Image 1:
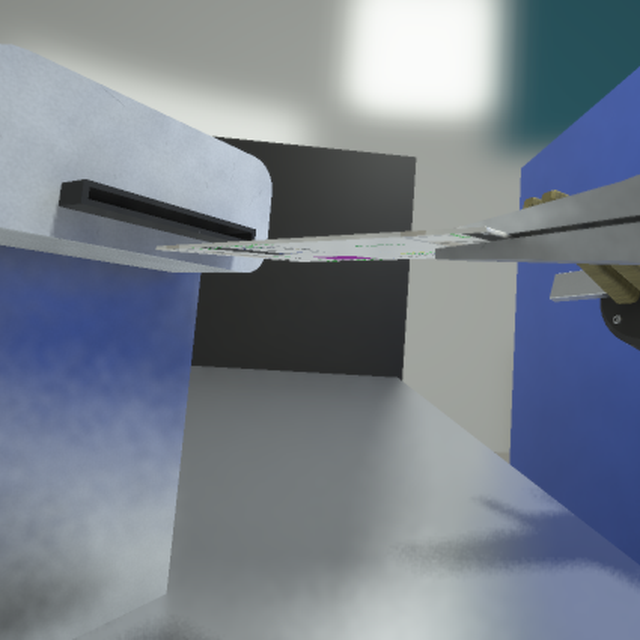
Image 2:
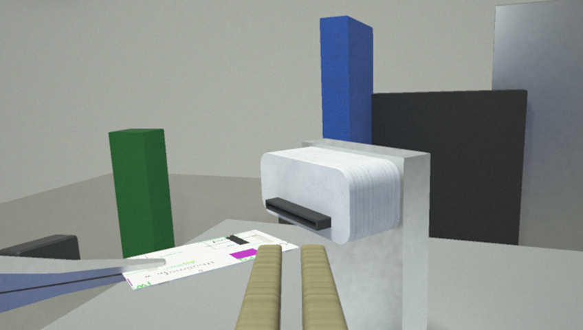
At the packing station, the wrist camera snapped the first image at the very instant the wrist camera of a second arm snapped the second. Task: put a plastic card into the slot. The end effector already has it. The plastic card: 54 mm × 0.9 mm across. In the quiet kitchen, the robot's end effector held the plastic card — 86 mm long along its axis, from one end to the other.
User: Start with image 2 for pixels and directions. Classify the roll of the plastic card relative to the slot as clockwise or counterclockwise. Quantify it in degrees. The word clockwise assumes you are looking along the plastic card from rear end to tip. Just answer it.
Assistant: counterclockwise, 6 deg
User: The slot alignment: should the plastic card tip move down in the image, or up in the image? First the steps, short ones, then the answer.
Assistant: Tip at (275, 238), slot at (289, 214)
Gap along the axis ≈ 15.4 mm
Pushed straight in, it lands at (297, 232)
Its miss has a component of 20.1 px down in the image
Scale that way ≈ 1.64 px/mm
Offset = 20.1 / 1.64 = 12.3 mm
Answer: up
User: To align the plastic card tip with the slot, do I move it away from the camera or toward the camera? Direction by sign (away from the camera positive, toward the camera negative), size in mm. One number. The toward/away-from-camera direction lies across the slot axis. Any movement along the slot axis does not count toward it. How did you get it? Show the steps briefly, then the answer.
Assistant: Image 2: tip at (275, 238), slot at (289, 214)
Image 1: tip at (240, 255), slot at (184, 218)
Let g be the gap along the axis, d the offset away from image 2's camera, and s the offset downward in image 2
s ≈ 12.3 mm
In image 2 it looks 10.9 mm out along the axis: 0.86 g + 0.51 d - 0.01 s = 10.9
In image 1 it looks 13.9 mm out along the axis: 0.63 g - 0.78 d + 0.06 s = 13.9
Solving: g = 15.4 mm, d = -4.4 mm
Answer: 4.4
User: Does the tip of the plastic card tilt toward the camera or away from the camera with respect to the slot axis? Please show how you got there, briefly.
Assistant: If it were straight, the plastic card would be seen about 62° from end-on
It's seen about 64° from end-on
Its rear end leans 64 - 62 = 2° away from the camera, so its tip points toward the camera
Answer: toward
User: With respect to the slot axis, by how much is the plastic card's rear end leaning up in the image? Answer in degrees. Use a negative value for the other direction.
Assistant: 1
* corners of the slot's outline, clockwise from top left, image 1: (89, 186), (252, 232), (251, 241), (88, 198)
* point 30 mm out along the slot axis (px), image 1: (259, 212)
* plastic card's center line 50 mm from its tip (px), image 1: (384, 249)
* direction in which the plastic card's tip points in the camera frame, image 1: [-0.85, 0.00, 0.52]
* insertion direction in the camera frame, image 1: [-0.87, -0.01, 0.49]
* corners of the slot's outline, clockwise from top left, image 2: (266, 202), (315, 222), (315, 227), (266, 206)
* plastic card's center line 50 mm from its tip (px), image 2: (193, 257)
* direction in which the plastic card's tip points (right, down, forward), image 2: [0.86, -0.13, 0.50]
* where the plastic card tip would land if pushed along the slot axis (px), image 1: (203, 256)
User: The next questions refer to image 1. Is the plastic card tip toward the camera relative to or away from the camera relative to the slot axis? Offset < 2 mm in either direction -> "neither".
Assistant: away
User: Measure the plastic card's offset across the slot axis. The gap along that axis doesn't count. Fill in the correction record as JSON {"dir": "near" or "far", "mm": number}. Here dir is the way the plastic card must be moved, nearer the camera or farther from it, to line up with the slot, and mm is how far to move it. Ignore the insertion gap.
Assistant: {"dir": "near", "mm": 6.0}
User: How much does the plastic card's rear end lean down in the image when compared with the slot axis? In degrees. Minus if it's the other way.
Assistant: -1
